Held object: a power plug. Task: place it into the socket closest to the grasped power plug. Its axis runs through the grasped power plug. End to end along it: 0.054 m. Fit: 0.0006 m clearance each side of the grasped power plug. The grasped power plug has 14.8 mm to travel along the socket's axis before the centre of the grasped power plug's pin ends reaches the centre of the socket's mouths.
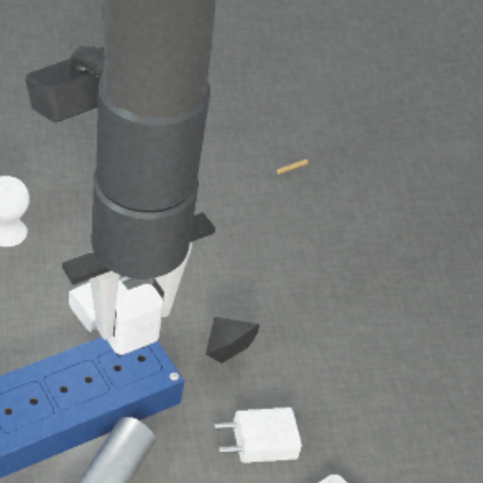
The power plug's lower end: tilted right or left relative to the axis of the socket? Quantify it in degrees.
0°
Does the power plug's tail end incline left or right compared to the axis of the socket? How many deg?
0°
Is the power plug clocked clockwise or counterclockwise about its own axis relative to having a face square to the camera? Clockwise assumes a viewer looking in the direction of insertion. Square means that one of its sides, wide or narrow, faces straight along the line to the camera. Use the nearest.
Counterclockwise
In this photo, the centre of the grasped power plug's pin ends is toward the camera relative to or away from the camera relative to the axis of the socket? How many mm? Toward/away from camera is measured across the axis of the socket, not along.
0.4 mm away
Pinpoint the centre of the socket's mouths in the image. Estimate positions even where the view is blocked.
(129, 363)
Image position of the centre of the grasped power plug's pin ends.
(131, 350)
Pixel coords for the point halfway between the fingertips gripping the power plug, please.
(133, 321)
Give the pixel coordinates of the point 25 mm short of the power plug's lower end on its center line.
(133, 328)
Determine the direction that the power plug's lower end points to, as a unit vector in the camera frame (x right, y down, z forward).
[0.01, 0.61, 0.79]
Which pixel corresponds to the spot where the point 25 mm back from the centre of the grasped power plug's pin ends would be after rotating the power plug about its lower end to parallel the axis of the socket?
(133, 328)
